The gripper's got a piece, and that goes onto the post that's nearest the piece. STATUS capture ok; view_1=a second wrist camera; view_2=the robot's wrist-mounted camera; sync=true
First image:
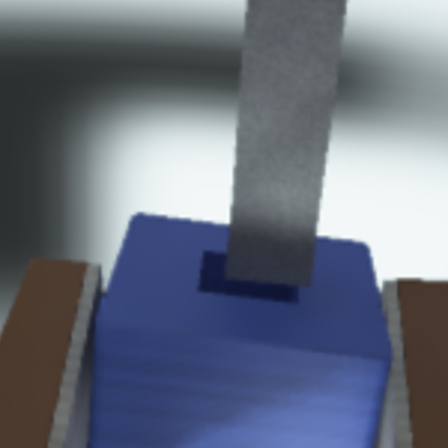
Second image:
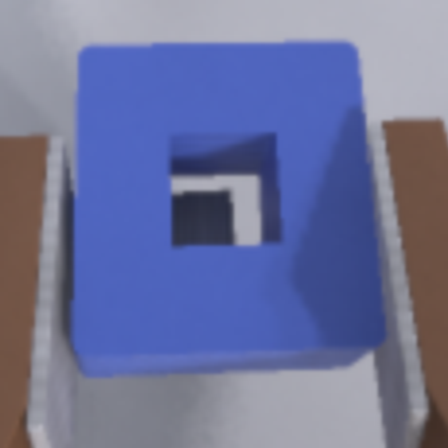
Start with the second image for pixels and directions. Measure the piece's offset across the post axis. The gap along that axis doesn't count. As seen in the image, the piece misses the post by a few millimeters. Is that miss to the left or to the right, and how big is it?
To the right, 1.7 mm
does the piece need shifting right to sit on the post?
no
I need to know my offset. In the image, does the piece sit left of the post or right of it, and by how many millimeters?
Right of it, 1.7 mm
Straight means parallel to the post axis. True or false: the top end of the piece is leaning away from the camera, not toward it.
False
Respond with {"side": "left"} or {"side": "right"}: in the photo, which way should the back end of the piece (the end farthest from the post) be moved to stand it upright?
{"side": "left"}
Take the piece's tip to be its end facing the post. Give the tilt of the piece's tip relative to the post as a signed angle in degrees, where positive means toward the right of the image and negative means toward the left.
-3°
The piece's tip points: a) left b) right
a
